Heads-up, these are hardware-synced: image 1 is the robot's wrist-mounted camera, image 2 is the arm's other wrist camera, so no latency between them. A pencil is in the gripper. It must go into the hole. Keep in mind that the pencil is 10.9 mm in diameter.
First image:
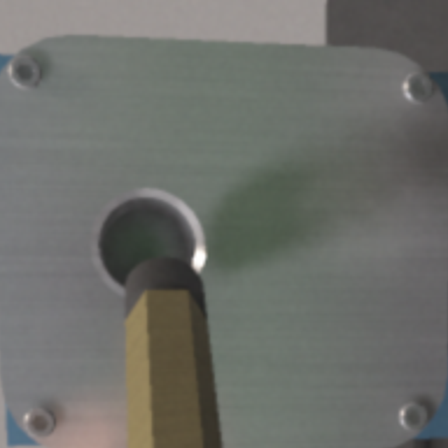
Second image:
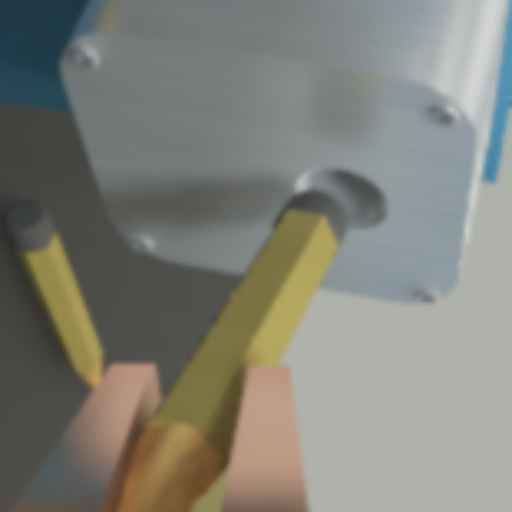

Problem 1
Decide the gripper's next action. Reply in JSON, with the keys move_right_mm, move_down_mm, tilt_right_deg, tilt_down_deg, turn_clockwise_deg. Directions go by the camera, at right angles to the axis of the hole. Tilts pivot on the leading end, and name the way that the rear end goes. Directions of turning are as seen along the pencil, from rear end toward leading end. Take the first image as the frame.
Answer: {"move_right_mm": -1.9, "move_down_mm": -5.9, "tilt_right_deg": 0, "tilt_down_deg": -29, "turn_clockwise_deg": 0}
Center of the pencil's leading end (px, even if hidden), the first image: [164, 288]
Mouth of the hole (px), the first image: [147, 246]
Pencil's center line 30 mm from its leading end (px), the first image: [173, 412]
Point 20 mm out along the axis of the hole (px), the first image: [150, 242]
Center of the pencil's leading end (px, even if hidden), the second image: [316, 218]
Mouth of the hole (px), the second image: [341, 200]
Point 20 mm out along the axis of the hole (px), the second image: [314, 295]
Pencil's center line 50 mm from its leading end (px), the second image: [225, 376]
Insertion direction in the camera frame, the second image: [0.21, -0.84, 0.50]
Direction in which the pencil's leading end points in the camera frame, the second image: [0.19, -0.48, 0.86]
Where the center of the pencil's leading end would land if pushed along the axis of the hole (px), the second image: [329, 176]
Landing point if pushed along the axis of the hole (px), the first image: [162, 287]
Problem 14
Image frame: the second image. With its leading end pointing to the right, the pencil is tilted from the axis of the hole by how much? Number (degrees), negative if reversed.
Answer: 5
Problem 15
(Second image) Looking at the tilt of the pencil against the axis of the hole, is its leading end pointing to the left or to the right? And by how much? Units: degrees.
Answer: Right, 5°
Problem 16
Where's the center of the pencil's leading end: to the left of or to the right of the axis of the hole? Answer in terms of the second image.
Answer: Left
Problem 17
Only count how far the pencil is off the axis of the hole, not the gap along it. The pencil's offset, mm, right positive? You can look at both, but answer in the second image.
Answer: -3.1 mm
